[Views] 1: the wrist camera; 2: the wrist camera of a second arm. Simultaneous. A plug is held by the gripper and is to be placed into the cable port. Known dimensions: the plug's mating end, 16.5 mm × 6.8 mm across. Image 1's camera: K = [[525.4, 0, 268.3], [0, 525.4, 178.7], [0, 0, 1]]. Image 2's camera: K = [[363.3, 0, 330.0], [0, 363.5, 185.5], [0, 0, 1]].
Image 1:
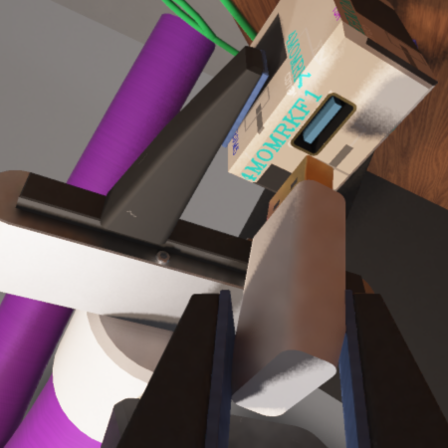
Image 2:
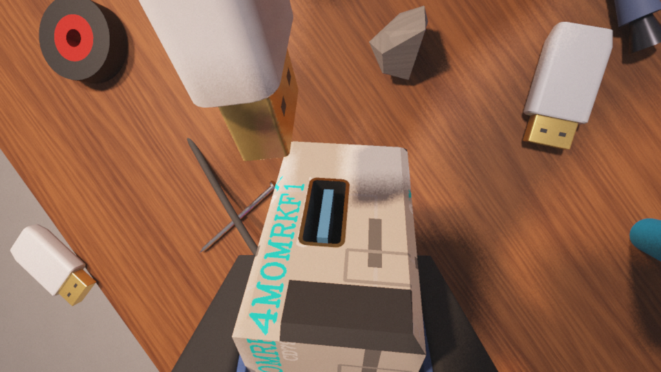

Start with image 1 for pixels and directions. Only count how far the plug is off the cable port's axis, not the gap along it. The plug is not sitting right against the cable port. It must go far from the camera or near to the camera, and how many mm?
Far from the camera, by 2.5 mm.
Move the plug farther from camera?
Yes
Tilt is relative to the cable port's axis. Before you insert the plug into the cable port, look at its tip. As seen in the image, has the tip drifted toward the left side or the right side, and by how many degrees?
The right side, 9.5 degrees
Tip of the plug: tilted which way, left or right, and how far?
9.5° to the right
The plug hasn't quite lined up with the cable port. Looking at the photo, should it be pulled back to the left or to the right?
It should be pulled back to the right.
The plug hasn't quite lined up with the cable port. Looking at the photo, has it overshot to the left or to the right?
It has overshot to the left.
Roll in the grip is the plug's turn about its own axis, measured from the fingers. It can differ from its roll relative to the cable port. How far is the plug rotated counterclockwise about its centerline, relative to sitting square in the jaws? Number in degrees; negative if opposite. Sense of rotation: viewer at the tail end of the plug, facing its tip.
-30.4
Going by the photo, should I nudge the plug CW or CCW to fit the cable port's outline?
Nudge it 3.8° CW.
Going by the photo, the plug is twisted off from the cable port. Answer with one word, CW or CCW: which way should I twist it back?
CW
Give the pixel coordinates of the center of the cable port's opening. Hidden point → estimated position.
[322, 125]
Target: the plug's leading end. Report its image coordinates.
[300, 185]
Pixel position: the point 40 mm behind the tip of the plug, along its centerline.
[284, 347]
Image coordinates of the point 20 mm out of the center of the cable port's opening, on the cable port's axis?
[335, 176]
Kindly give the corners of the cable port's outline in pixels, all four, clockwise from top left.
[331, 94], [355, 107], [314, 154], [291, 143]
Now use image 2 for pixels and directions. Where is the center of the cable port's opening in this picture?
[325, 209]
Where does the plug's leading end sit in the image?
[273, 122]
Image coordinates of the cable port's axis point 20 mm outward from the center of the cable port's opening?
[324, 128]
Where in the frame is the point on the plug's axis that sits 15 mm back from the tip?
[239, 26]
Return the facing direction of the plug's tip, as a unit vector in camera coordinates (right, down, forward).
[0.16, 0.66, 0.74]
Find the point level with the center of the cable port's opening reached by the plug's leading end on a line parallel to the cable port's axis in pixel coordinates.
[286, 221]
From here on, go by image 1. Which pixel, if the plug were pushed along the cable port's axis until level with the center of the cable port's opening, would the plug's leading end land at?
[290, 124]
